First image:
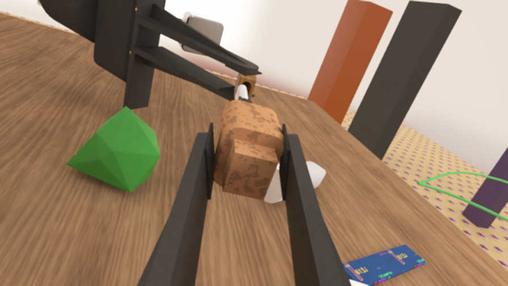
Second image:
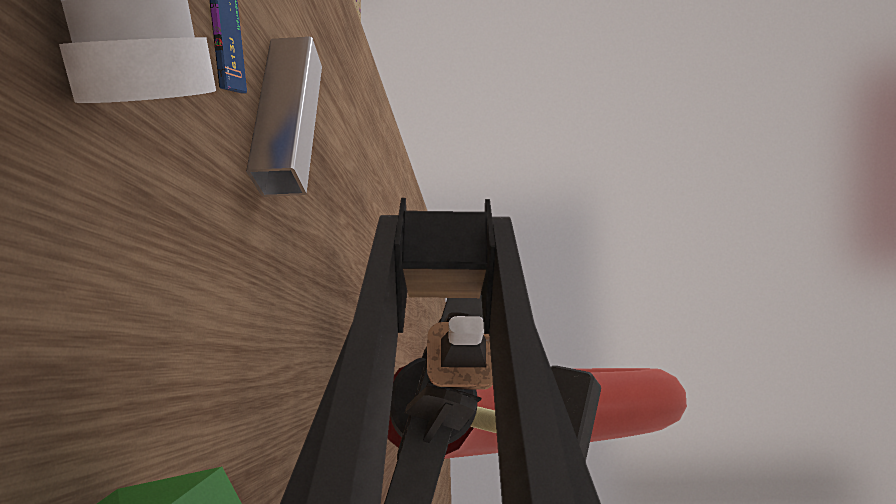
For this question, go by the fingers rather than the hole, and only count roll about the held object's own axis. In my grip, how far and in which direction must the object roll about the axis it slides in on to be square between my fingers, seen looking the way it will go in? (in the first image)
16° counterclockwise
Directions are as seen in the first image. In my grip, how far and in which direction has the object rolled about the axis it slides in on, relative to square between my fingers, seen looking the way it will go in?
16° clockwise
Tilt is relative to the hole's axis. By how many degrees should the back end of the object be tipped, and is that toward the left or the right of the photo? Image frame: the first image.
2°, toward the left.
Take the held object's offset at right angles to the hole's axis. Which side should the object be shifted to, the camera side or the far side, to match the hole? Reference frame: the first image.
The far side, 7.5 mm.
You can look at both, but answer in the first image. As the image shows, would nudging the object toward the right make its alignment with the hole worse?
No
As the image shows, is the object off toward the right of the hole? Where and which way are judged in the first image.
No
